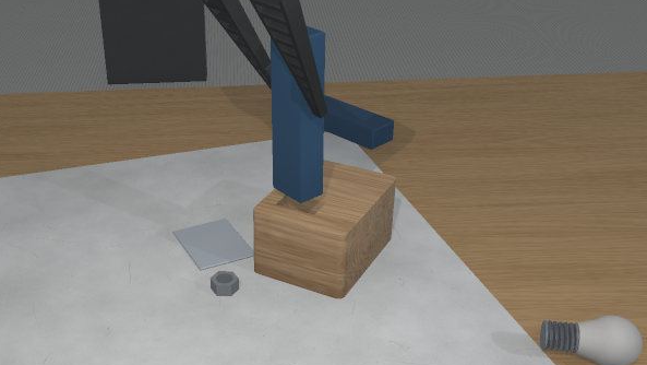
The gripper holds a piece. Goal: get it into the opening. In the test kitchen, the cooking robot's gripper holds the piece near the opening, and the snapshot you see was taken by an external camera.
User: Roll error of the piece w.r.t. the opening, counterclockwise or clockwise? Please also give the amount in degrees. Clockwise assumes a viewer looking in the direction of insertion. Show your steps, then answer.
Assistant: Across its leading end, its midline runs from (288, 196) to (307, 188)
Matched to the opening, that would run from (291, 197) to (303, 186)
So it's rolled about 23° clockwise
=> 23 degrees clockwise
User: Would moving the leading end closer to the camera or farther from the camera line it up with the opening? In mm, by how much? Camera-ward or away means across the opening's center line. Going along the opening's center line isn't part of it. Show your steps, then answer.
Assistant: Leading end at (297, 192), opening at (301, 203)
Gap along the axis ≈ 7.6 mm
Pushed straight in, it lands at (297, 202)
Its miss has a component of 0.8 px farther from the camera
Scale that way ≈ 0.78 px/mm
Offset = 0.8 / 0.78 = 1.0 mm
=> 1.0 mm closer
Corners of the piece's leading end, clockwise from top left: (275, 188), (294, 181), (320, 195), (300, 203)
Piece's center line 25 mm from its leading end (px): (297, 157)
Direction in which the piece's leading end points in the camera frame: [0.07, 0.86, 0.51]
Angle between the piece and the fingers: 29 degrees
